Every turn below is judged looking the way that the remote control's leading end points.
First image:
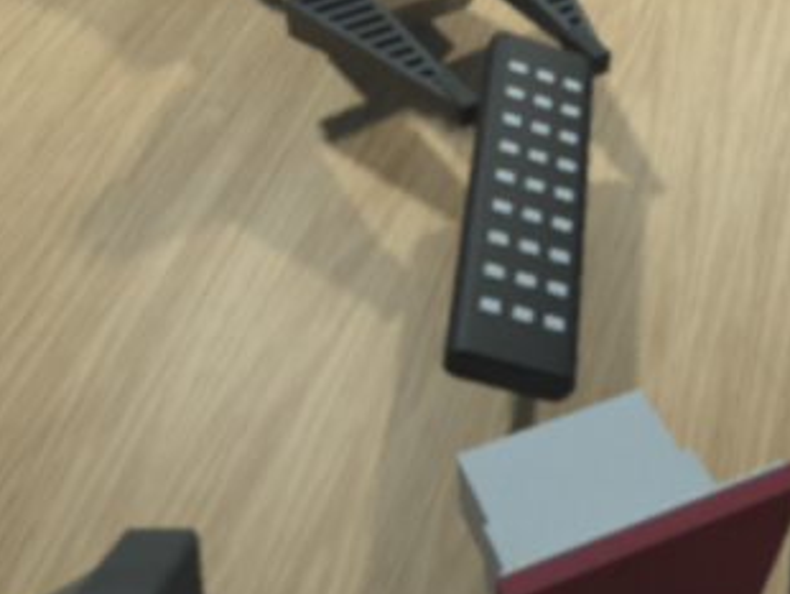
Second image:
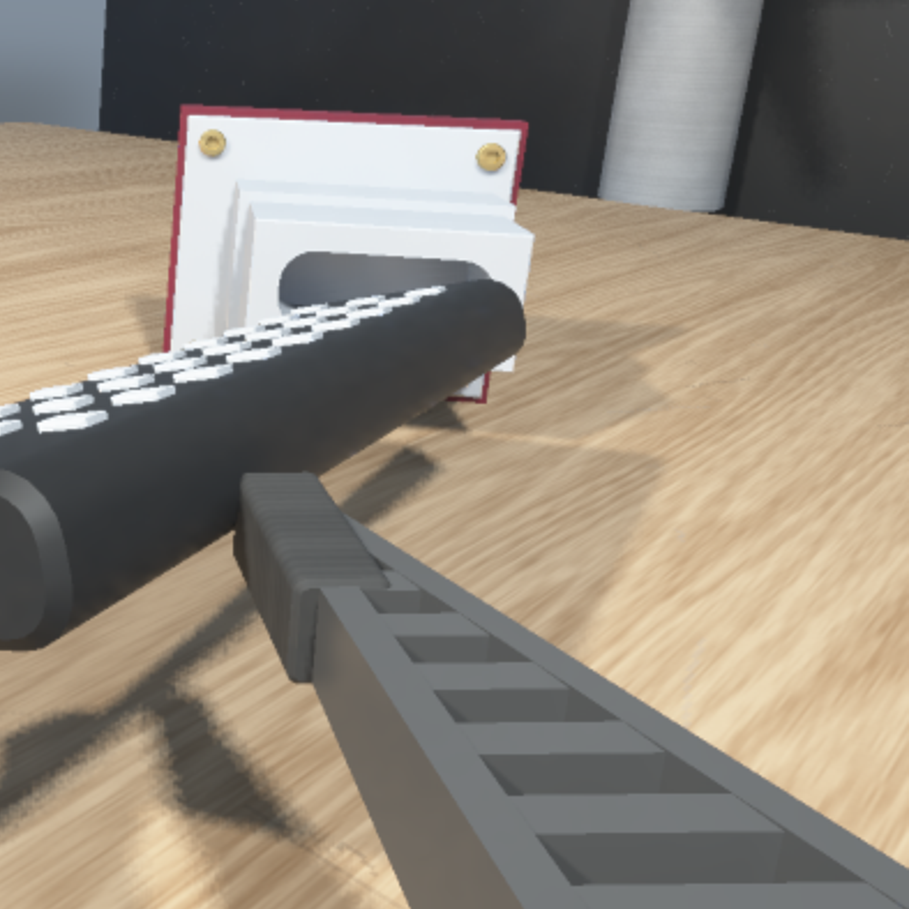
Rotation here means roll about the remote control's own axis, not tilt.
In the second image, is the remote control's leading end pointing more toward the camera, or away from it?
Away

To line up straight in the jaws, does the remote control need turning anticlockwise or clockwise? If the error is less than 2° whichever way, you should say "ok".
Clockwise

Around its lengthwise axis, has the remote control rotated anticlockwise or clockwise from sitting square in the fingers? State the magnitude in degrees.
Anticlockwise, 13°
